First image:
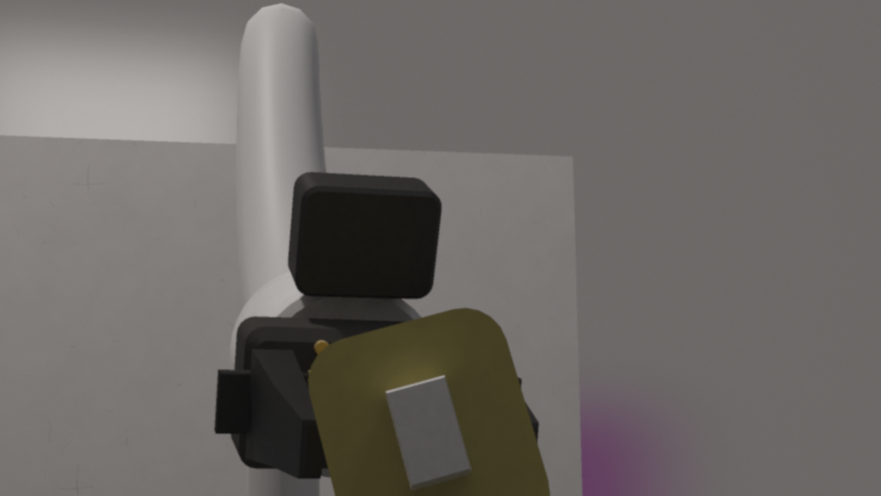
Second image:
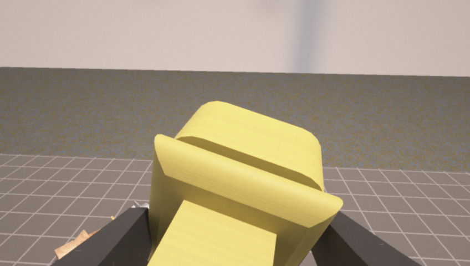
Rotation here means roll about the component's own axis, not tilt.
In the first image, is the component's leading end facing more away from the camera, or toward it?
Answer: toward

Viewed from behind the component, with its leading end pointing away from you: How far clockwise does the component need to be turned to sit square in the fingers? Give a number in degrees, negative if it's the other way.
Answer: -14

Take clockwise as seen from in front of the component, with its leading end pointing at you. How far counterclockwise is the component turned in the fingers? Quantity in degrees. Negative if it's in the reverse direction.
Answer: 14
